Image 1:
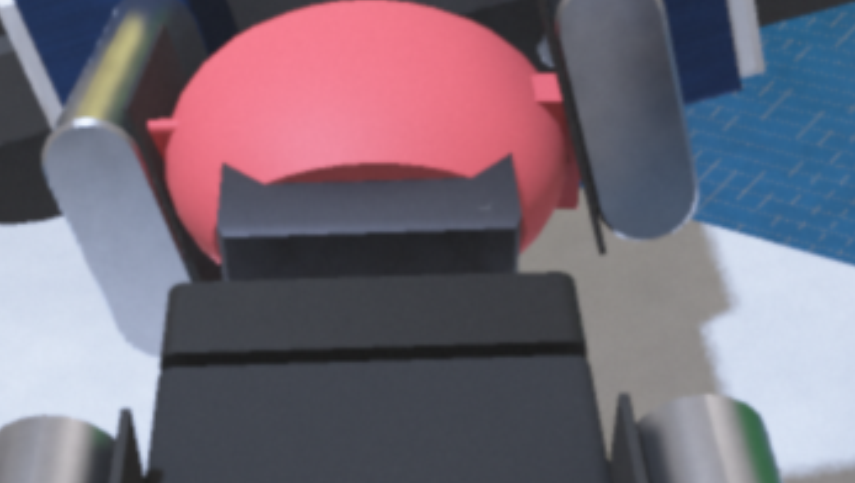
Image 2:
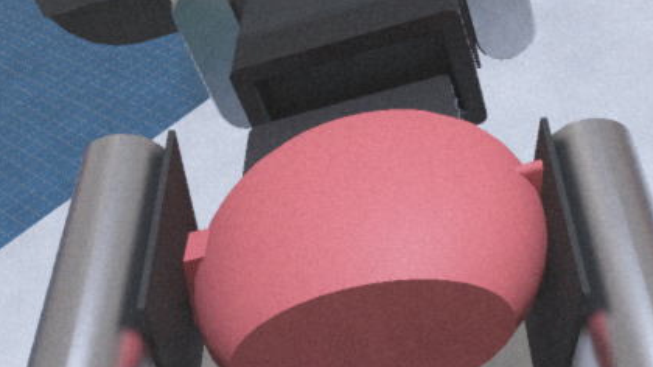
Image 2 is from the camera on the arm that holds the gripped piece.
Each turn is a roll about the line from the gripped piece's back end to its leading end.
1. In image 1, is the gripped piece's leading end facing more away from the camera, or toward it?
toward

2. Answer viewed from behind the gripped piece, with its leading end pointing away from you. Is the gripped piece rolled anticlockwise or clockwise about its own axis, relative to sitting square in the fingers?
anticlockwise
